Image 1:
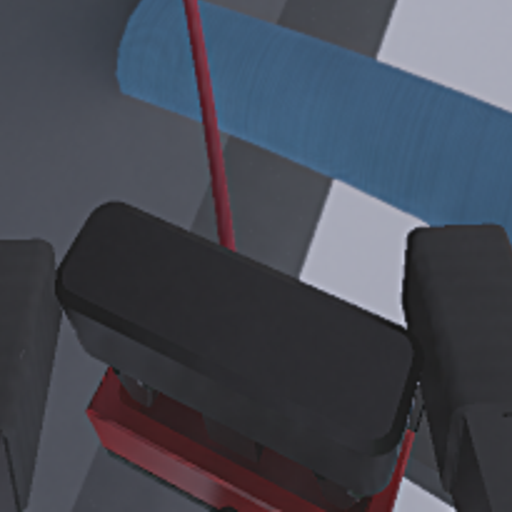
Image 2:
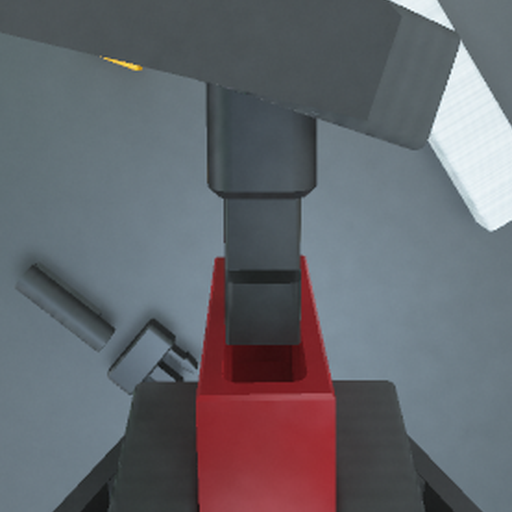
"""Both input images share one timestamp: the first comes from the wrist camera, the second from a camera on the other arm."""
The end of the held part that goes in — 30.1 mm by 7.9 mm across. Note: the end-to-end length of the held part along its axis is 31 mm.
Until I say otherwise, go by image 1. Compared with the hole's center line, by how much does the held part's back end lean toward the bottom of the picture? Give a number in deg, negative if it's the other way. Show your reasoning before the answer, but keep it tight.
Leading end at (248, 416)
30 mm back along its center line: (231, 317)
If it were straight, that would be at (244, 327)
The difference has a component of 10.1 px toward the top of the picture
At about 11.69 px/mm, that's 10.1 / 11.69 = 0.9 mm
Its back end leans asin(0.9 / 30) = 2° that way, so its leading end points toward the bottom of the picture
So: -2
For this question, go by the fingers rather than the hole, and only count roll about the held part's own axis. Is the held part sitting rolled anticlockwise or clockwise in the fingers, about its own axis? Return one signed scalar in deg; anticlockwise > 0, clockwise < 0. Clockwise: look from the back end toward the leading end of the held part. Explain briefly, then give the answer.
Across its leading end, its midline runs from (145, 363) to (360, 473)
Square in the fingers, that would run from (130, 422) to (366, 409)
So it's rolled about 27° clockwise
So: -27
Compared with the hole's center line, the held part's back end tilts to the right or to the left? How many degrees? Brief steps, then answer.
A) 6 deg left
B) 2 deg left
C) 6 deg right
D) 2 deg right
Leading end at (248, 416)
30 mm back along its center line: (231, 317)
If it were straight, that would be at (244, 327)
The difference has a component of 12.9 px to the left
At about 11.03 px/mm, that's 12.9 / 11.03 = 1.2 mm
Its back end leans asin(1.2 / 30) = 2° that way, so its leading end points to the right
So: B
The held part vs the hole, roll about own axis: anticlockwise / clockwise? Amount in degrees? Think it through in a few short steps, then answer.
Across its leading end, its midline runs from (145, 363) to (360, 473)
Matched to the hole, that would run from (145, 364) to (361, 471)
So it's rolled about 1° clockwise
So: clockwise, 1 deg
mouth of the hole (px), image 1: (248, 421)
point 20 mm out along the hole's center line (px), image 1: (246, 368)
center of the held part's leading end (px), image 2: (262, 293)
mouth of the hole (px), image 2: (262, 310)
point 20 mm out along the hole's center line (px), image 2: (260, 153)
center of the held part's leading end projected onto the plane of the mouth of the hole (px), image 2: (262, 310)
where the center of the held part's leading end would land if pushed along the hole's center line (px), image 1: (248, 421)
